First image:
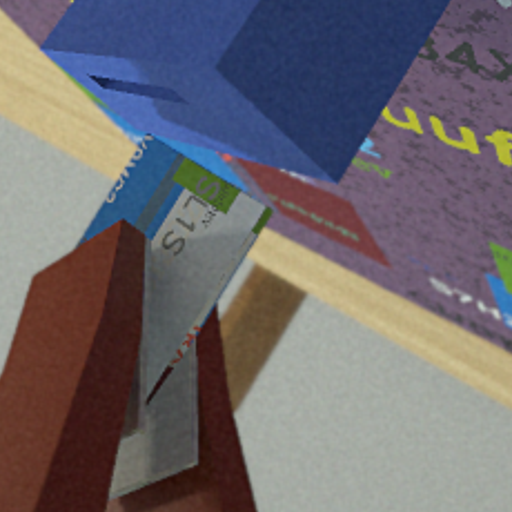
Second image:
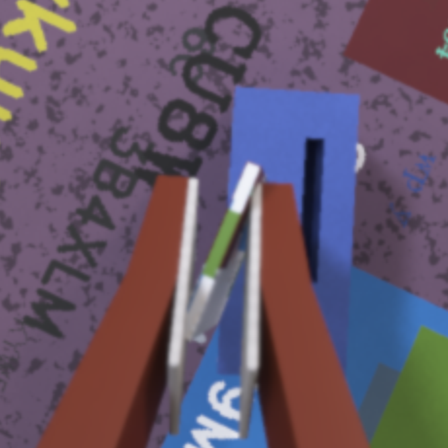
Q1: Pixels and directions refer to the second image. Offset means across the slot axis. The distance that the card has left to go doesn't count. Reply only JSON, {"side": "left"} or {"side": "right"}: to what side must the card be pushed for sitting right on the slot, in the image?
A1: {"side": "right"}
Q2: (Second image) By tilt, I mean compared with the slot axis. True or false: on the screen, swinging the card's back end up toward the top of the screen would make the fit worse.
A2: True
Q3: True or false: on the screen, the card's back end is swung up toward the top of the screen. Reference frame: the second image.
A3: True
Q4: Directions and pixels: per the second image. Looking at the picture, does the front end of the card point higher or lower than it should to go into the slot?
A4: lower
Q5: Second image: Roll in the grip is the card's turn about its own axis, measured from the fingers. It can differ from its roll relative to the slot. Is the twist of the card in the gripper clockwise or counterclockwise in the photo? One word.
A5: clockwise
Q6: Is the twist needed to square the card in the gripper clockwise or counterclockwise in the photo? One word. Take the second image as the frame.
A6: counterclockwise
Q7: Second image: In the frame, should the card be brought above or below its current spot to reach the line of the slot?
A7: Above
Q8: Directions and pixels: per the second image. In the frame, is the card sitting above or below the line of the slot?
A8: Below
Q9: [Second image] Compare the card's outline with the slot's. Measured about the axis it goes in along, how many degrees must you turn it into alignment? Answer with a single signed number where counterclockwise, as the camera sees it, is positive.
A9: +19 degrees
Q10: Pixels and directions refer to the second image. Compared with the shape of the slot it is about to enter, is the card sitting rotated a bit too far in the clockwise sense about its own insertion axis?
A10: Yes
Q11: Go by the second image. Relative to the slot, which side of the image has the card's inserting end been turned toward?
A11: Right
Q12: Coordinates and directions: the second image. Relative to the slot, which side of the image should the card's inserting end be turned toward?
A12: Left
